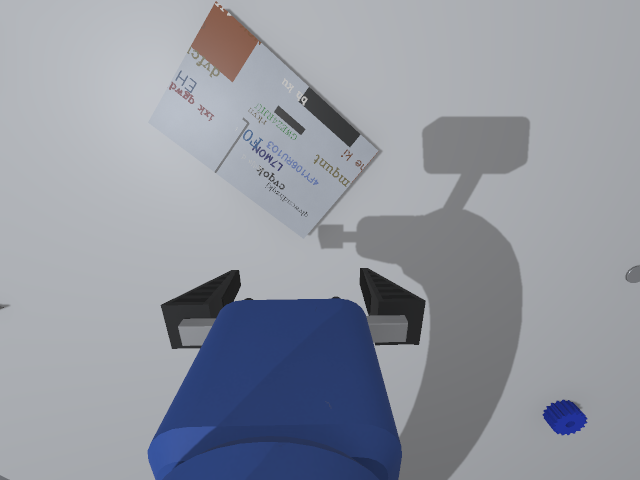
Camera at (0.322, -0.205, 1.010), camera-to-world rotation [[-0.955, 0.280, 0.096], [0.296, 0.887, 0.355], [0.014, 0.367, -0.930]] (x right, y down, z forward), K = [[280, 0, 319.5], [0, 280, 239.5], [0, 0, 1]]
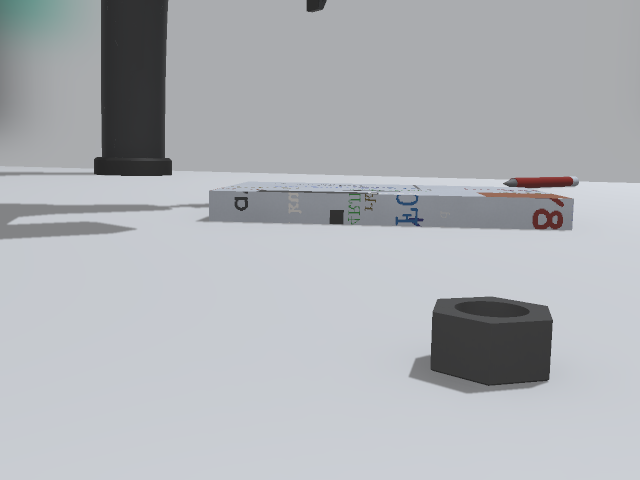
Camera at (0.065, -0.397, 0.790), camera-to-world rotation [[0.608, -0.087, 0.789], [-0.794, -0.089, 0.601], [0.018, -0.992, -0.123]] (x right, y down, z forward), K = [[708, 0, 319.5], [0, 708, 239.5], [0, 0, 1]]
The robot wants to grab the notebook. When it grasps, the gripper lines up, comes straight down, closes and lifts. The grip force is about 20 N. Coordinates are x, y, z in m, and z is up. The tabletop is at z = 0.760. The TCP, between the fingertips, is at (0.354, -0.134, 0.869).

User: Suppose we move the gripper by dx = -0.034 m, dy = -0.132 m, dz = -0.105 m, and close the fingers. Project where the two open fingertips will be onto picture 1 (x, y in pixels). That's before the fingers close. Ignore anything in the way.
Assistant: (247, 45) and (339, 45)

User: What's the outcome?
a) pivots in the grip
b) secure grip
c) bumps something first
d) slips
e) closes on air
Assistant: c

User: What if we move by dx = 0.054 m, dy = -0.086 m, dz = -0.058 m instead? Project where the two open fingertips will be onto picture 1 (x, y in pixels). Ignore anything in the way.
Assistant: (136, 148) and (238, 147)

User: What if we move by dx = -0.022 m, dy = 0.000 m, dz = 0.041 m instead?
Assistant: (263, 312) and (423, 309)

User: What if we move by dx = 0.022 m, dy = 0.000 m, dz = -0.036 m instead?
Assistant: (224, 260) and (321, 259)

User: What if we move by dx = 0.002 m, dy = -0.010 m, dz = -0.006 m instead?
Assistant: (232, 259) and (351, 257)
